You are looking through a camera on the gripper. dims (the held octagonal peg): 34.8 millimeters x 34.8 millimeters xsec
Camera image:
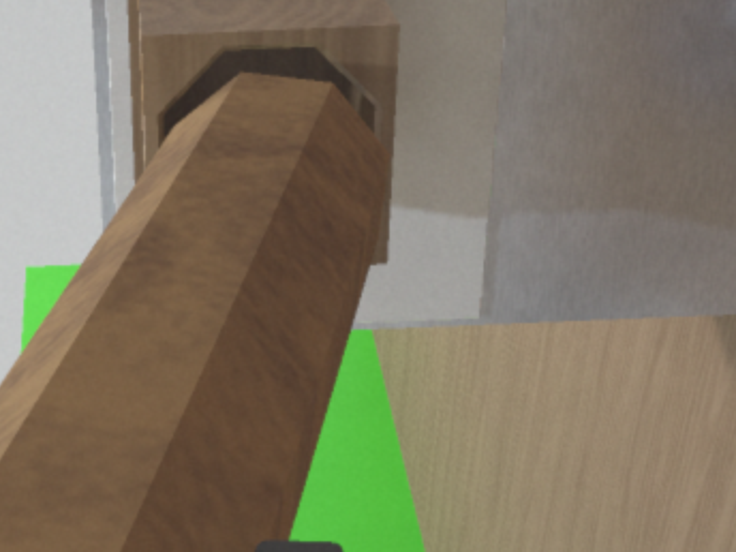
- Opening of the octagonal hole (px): [269, 154]
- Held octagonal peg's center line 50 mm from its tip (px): [213, 316]
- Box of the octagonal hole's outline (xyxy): [163, 48, 375, 253]
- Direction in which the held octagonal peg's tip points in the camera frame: [0.25, -0.52, 0.82]
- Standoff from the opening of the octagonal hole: 13 mm
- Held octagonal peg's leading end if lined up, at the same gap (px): [276, 181]
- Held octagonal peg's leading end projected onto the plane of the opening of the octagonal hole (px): [269, 155]
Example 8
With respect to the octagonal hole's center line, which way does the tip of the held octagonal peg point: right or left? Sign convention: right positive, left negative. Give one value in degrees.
15
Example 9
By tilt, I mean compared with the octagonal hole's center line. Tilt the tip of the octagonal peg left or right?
Left
